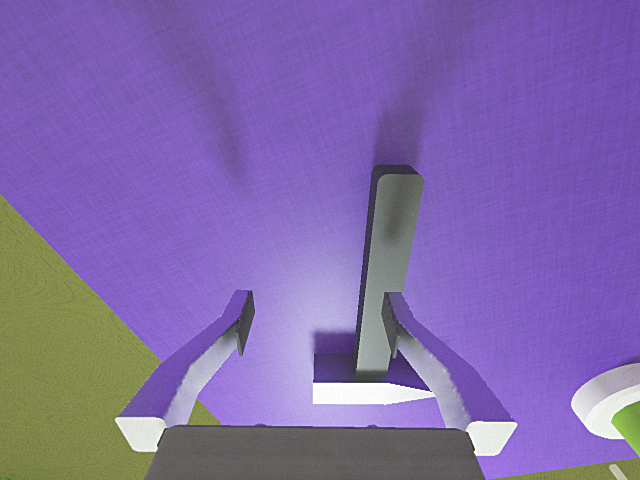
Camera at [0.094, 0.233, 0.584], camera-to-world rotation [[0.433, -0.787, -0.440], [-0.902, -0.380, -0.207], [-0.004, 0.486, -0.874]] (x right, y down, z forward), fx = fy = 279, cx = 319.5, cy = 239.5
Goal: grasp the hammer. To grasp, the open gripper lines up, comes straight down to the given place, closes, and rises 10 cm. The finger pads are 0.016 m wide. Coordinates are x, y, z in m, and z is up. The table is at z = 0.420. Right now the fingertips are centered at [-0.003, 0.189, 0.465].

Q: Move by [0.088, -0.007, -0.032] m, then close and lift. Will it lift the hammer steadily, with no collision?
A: No

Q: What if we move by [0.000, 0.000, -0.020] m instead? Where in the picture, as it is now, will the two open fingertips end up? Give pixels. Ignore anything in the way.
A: [260, 279] and [376, 280]
